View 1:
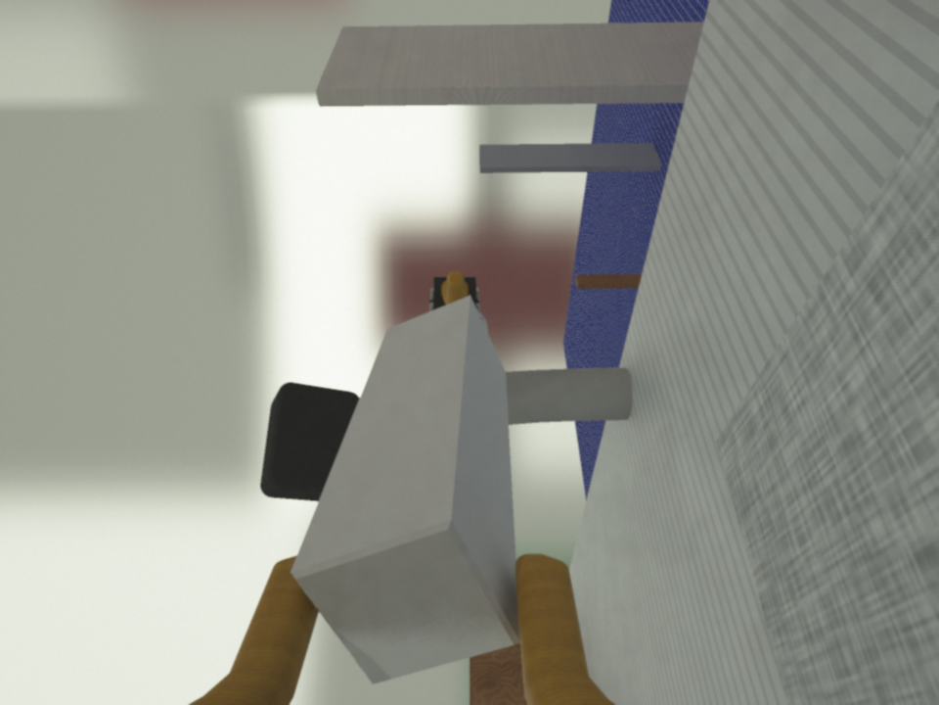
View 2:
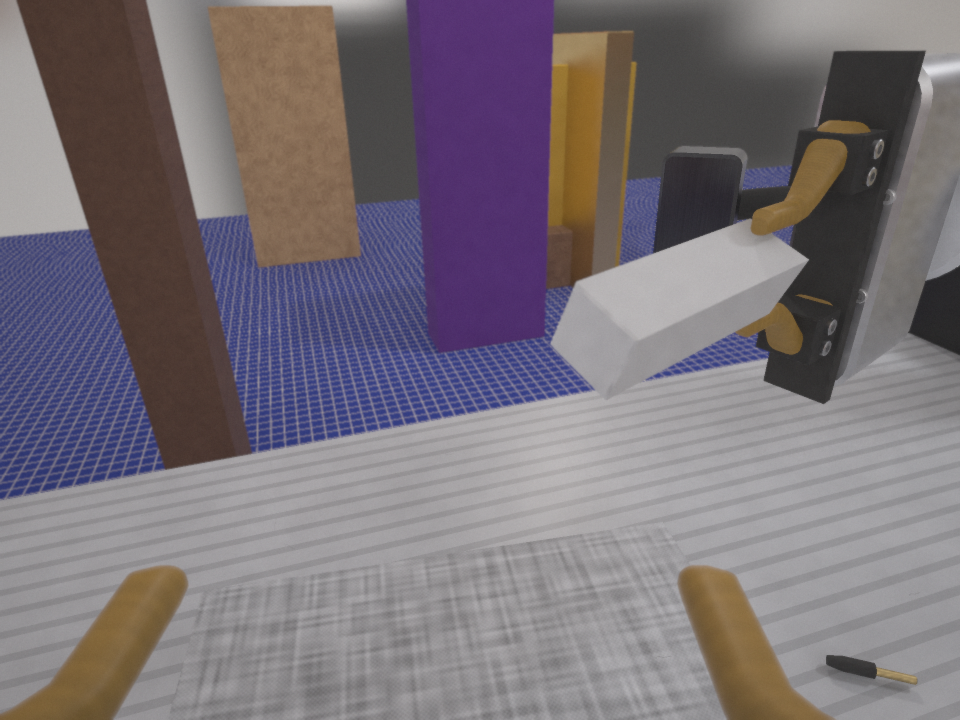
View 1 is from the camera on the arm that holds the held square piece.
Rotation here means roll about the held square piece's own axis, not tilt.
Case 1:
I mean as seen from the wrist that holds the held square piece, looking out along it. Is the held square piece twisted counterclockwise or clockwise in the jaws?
Counterclockwise

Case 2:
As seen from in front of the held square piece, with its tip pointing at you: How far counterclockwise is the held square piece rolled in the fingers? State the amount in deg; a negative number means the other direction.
-23

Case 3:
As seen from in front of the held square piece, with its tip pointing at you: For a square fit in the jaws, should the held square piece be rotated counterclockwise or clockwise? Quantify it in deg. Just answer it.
Counterclockwise, 23°

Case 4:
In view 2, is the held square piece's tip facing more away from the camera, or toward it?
Toward

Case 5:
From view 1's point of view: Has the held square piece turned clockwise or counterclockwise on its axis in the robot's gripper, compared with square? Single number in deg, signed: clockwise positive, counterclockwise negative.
-23
